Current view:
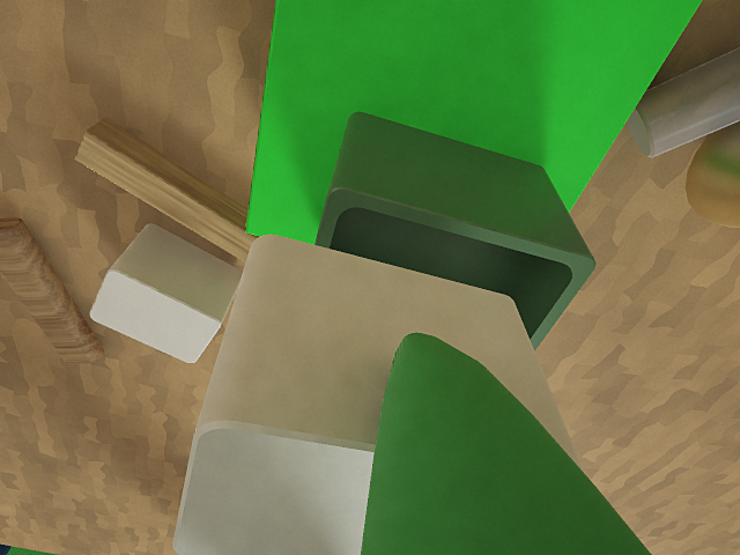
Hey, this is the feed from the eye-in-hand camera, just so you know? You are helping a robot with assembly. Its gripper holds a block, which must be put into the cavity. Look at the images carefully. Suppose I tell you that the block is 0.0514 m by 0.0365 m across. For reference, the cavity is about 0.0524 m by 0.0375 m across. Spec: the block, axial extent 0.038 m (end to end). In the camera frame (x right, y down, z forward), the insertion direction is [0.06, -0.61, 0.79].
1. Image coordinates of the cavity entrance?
(433, 301)
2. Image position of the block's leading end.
(365, 333)
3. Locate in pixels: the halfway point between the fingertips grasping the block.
(363, 437)
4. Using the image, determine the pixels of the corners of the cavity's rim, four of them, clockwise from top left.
(341, 202), (580, 267), (503, 377), (306, 331)
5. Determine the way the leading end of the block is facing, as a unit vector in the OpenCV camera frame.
[-0.03, -0.62, 0.79]
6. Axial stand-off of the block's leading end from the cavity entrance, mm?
15 mm
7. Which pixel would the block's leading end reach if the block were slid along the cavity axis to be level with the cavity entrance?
(369, 288)
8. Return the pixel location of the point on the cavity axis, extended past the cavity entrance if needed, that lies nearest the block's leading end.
(436, 347)
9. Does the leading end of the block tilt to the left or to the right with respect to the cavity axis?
left
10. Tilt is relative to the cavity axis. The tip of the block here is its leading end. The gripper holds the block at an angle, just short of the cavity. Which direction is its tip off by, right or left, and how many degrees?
Left, 5 degrees
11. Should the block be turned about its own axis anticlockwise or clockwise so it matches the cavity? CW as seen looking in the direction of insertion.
anticlockwise
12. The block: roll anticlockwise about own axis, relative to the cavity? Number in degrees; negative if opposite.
-3
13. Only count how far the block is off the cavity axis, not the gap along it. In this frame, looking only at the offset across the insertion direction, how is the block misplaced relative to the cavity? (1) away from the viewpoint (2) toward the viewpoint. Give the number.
2
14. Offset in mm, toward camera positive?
4 mm
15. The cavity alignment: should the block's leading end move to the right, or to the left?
right
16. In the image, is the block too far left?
Yes
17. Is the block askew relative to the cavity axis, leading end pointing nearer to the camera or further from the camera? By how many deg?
nearer, 1 degree
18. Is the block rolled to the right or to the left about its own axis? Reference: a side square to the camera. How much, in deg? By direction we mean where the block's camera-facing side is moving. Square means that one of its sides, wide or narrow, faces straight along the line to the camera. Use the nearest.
right, 20 degrees
